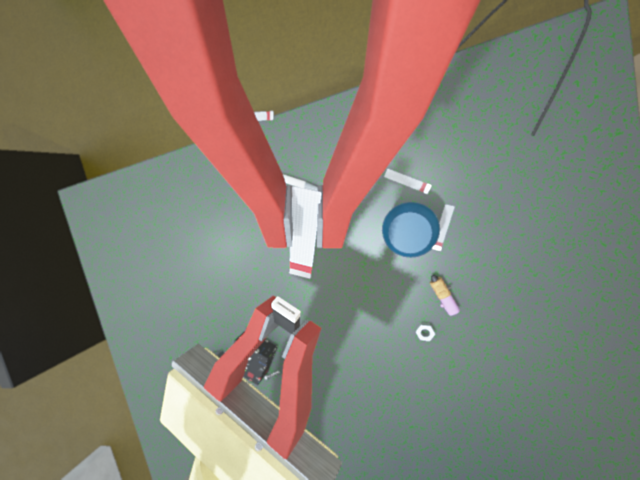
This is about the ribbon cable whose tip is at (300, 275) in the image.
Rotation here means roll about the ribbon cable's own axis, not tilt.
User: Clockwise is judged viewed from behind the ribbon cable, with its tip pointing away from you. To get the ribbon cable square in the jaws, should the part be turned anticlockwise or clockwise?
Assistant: anticlockwise

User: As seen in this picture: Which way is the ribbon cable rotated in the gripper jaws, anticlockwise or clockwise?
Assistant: clockwise

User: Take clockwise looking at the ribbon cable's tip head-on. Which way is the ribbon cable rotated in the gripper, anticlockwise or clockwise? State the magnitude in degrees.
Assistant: anticlockwise, 13.8 deg

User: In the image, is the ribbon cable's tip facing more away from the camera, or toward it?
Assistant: away

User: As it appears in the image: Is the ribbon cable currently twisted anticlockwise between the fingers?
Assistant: no
